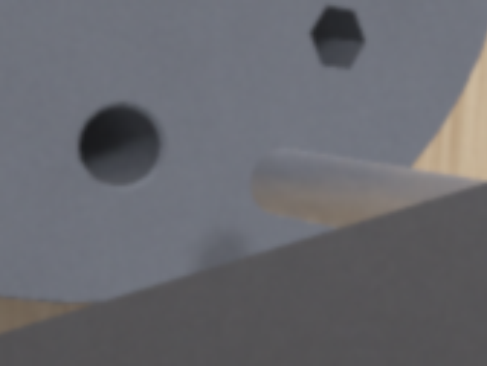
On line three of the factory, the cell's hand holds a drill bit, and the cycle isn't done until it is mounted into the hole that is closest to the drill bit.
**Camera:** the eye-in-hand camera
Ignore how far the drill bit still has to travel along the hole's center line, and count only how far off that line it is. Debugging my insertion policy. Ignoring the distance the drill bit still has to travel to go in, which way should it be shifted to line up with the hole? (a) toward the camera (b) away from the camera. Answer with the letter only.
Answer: a
